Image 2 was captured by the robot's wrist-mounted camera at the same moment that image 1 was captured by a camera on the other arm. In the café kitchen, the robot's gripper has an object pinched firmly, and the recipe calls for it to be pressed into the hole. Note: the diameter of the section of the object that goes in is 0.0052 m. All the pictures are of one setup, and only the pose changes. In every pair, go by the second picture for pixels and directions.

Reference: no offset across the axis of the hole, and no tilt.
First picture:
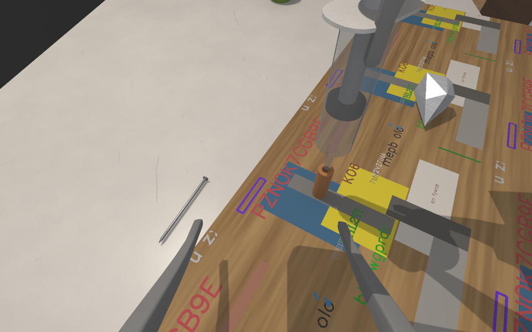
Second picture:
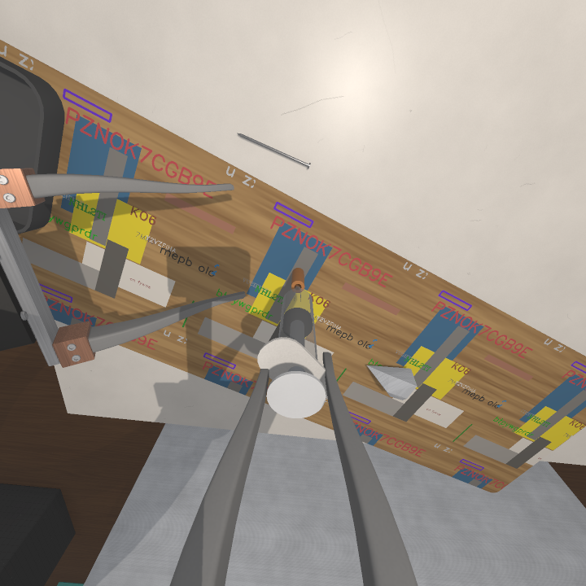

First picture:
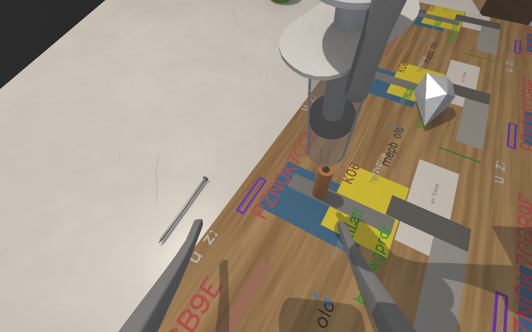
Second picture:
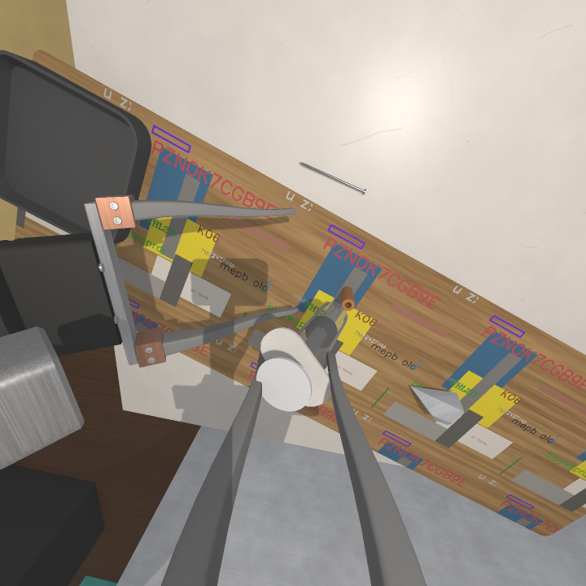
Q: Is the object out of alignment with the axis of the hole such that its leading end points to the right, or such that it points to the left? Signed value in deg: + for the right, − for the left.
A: 12.6
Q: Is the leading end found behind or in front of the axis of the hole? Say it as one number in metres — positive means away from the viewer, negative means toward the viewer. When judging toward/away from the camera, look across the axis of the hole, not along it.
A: -0.0059
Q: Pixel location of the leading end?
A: (339, 306)
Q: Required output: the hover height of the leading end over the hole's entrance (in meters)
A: 0.0136

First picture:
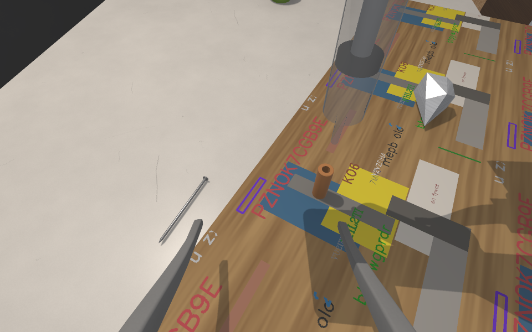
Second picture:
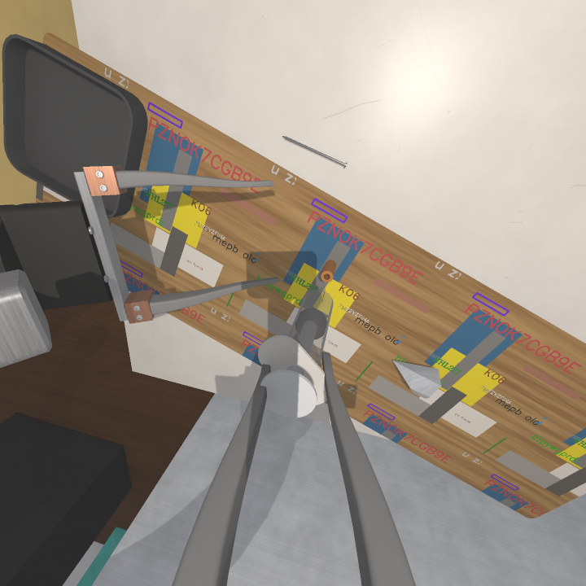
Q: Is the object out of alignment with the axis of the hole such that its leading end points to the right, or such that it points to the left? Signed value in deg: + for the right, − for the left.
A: 0.1
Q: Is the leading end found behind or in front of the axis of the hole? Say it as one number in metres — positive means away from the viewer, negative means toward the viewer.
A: 0.0000
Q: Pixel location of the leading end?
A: (322, 289)
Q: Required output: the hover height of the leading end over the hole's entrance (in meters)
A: 0.0273

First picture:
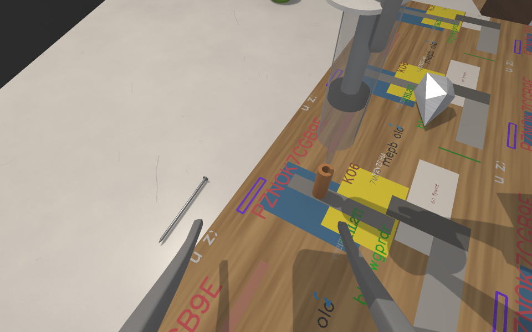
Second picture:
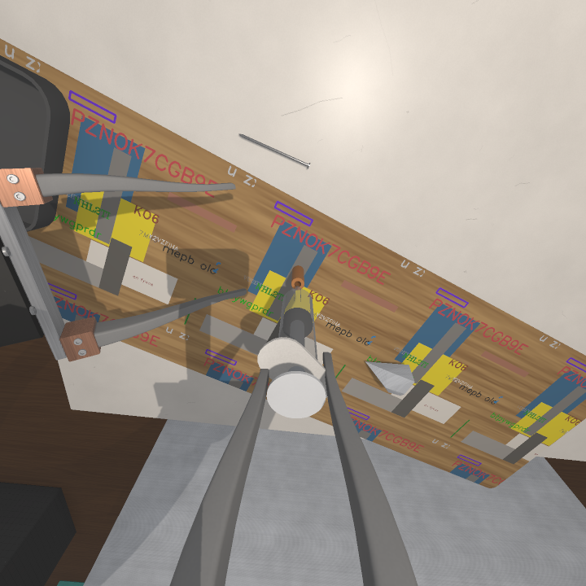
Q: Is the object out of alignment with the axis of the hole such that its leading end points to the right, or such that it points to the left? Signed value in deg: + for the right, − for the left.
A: 0.0
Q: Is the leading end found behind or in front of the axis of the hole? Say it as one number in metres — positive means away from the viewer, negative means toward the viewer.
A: 0.0000
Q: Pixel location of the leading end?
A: (297, 288)
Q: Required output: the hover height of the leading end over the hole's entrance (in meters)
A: 0.0083

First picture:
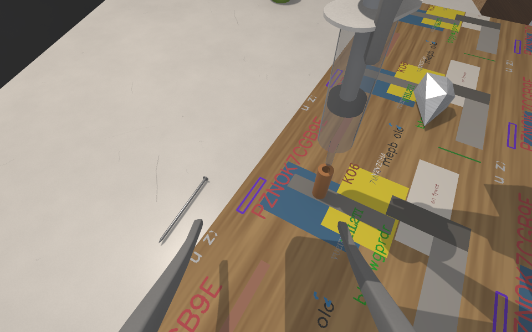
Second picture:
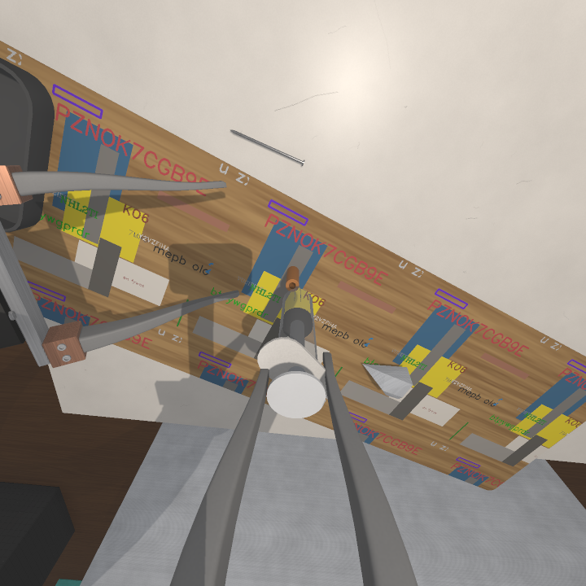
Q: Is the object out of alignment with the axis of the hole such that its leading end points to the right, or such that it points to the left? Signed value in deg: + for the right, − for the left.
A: 0.2
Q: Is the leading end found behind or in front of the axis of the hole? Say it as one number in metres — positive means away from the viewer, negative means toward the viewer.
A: 0.0017
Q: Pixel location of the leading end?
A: (297, 288)
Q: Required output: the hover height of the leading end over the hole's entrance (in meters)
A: 0.0010
